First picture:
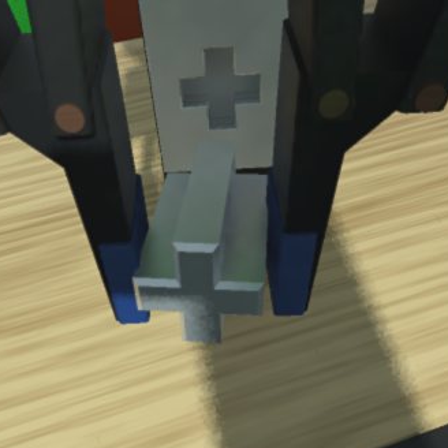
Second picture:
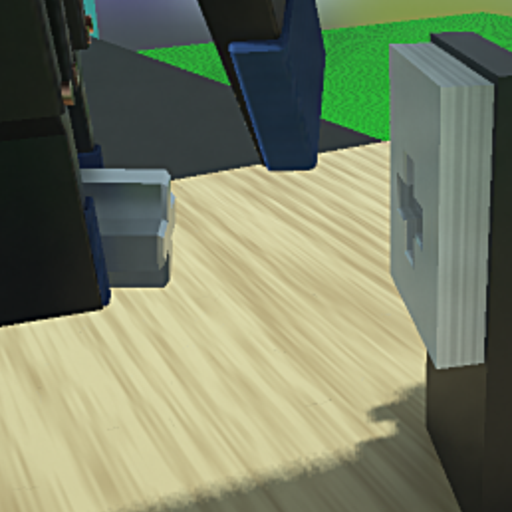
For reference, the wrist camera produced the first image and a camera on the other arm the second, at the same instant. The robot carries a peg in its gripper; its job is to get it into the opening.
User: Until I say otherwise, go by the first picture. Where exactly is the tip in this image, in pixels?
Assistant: (218,186)
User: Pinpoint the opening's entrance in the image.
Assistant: (220,91)
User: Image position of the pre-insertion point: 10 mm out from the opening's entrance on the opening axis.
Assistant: (220,104)
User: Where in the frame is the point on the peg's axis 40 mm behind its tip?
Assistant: (202,278)
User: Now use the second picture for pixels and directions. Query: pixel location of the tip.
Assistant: (170,229)
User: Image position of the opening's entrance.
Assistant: (408,209)
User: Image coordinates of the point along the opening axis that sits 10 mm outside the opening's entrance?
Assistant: (371,212)
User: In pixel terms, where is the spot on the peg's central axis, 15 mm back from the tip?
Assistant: (105,228)
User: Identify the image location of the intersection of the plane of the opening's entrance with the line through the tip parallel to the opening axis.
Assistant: (409,209)
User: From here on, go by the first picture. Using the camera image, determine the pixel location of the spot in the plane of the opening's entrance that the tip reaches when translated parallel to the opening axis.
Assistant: (220,91)
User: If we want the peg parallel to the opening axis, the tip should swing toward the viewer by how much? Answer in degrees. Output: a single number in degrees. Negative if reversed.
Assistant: 3.5
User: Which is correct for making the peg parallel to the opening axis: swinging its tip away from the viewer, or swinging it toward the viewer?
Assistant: toward
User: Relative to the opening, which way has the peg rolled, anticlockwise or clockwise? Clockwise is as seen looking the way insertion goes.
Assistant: clockwise
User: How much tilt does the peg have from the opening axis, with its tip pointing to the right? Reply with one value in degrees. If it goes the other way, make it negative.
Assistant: 4.7
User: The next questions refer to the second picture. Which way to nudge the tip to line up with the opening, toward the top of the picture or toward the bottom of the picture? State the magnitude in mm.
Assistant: 0.0 mm
